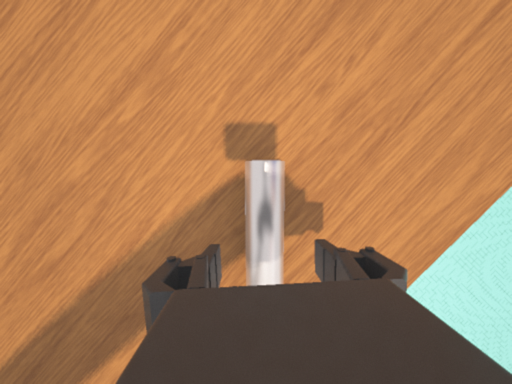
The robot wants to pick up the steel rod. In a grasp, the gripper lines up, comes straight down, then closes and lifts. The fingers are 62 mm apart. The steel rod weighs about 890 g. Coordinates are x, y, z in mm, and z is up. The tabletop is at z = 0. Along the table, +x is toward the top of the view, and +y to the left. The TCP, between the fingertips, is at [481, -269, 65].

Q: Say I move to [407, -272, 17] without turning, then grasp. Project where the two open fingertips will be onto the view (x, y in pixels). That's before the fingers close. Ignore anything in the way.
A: [233, 311] and [298, 308]

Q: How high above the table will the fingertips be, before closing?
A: 17 mm

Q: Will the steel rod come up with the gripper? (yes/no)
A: no

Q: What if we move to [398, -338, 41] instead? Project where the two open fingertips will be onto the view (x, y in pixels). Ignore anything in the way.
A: [310, 341] and [383, 336]
